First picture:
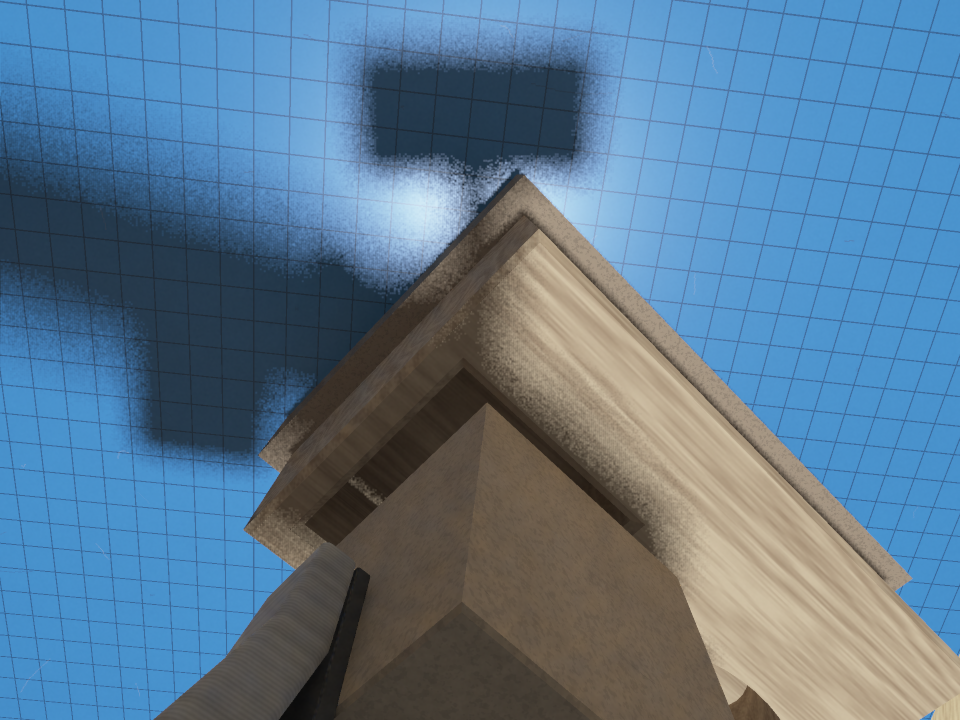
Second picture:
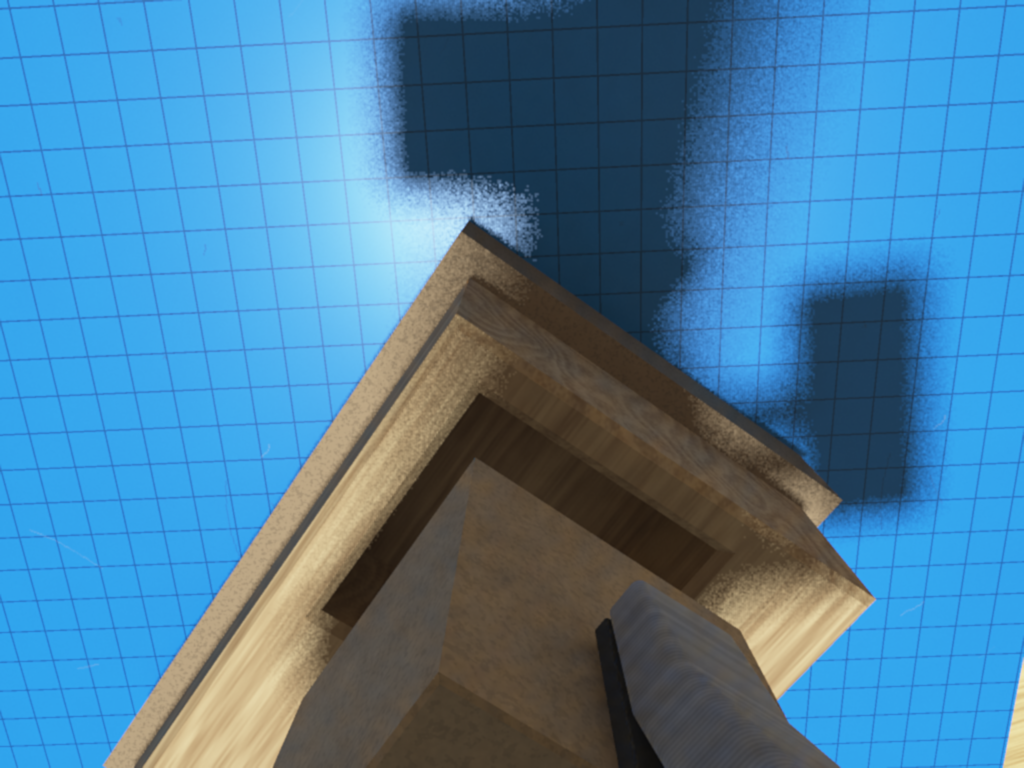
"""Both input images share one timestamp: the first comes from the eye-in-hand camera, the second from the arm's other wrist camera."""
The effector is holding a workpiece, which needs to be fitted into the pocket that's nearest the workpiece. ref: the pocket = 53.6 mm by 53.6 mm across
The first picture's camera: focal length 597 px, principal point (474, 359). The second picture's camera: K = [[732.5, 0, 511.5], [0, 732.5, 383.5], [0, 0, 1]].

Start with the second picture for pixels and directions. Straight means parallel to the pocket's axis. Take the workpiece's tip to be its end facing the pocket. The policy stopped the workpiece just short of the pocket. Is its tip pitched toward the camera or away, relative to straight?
Its tip is pitched away from the camera.
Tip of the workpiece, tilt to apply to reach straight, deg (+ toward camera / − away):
4°
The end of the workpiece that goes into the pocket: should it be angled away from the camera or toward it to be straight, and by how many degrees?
Toward the camera, 4°
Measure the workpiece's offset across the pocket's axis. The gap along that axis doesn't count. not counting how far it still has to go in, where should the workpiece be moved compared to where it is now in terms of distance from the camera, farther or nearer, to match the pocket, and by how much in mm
nearer, 5.1 mm
